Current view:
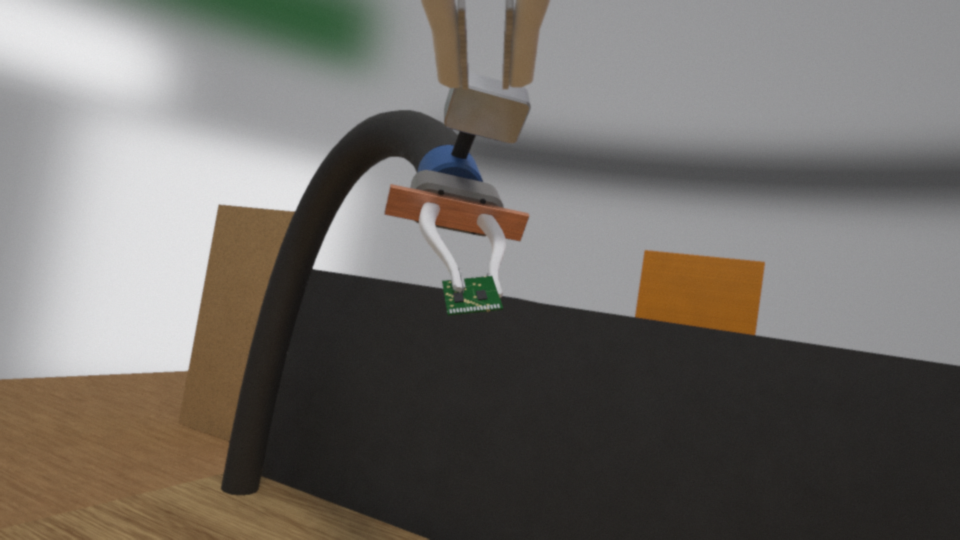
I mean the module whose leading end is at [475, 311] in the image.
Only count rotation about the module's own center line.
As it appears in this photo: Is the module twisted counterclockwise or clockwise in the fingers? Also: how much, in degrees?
counterclockwise, 17.7°
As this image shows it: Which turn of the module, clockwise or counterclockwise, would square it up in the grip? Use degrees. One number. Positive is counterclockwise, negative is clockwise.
-17.7
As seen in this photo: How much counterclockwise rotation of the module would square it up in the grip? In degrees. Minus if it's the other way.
-17.7
